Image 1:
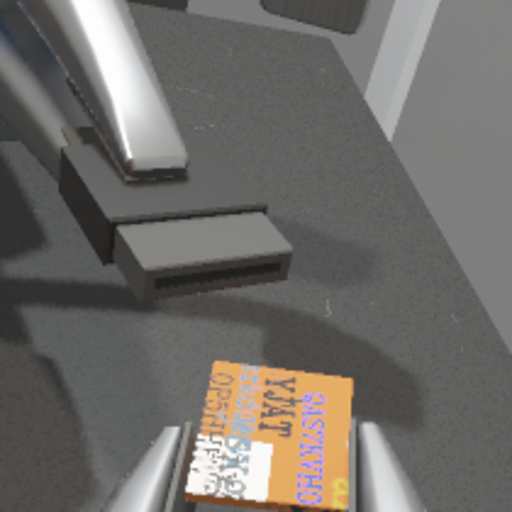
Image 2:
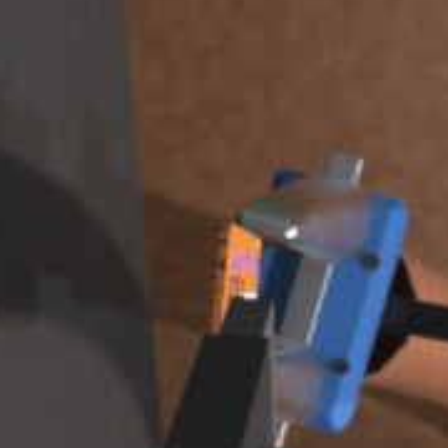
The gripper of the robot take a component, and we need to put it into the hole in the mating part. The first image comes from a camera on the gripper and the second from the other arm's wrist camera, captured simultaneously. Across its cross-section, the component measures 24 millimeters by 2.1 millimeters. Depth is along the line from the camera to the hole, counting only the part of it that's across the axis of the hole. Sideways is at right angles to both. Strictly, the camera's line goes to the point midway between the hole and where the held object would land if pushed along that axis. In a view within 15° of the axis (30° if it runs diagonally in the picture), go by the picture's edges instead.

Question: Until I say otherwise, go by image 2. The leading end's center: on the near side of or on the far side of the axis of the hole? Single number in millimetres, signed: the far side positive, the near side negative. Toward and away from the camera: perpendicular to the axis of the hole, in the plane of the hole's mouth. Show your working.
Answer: Image 2: leading end at [219, 287], hole at [255, 367]
Image 1: leading end at [283, 373], hole at [220, 275]
Let g be the gap along the axis, d the offset away from image 2's camera, and s the offset to the right in image 2
s ≈ -10.5 mm
In image 2 it looks 12.9 mm out along the axis: 0.59 g - 0.81 d - 0.04 s = 12.9
In image 1 it looks -1.4 mm across the axis (right is positive): -0.94 d + 0.33 s = -1.4
Solving: g = 18.1 mm, d = -2.2 mm
Answer: -2.2
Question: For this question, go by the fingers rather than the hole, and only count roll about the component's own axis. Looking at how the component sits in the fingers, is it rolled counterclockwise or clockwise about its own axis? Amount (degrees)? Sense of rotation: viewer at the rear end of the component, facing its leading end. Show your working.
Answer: Across its leading end, its midline runs from [213, 350] to [226, 223]
Square in the fingers, that would run from [202, 348] to [237, 226]
So it's rolled about 10° clockwise
Answer: Clockwise, 10 degrees
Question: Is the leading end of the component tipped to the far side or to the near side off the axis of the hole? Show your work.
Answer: Leading end at [219, 287]
30 mm back along its center line: [249, 291]
If it were straight, that would be at [245, 217]
The difference has a component of 58.7 px to the far side
At about 4.0 px/mm, that's 58.7 / 4.0 = 14.7 mm
Its rear end leans asin(14.7 / 30) = 29° that way, so its leading end points to the near side
Answer: Near side
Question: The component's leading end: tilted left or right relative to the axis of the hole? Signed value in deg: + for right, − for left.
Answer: -11
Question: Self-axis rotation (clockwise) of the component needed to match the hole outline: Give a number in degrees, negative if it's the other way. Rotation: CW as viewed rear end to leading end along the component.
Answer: 2
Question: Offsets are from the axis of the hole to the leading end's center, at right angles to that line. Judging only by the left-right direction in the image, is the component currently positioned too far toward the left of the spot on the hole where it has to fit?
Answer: Yes
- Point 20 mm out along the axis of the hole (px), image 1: [270, 343]
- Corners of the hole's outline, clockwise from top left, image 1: [155, 278], [282, 261], [279, 273], [153, 291]
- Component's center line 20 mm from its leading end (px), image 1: [274, 450]
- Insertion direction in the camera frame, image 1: [-0.53, -0.56, 0.64]
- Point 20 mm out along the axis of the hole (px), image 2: [270, 308]
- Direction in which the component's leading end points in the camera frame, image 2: [-0.12, 0.00, -0.99]
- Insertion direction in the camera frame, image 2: [-0.09, 0.52, -0.85]
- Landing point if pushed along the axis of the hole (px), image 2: [200, 339]
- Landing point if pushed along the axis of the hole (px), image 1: [238, 313]
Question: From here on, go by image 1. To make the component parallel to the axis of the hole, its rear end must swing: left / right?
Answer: Right
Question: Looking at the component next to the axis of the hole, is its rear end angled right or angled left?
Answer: Left
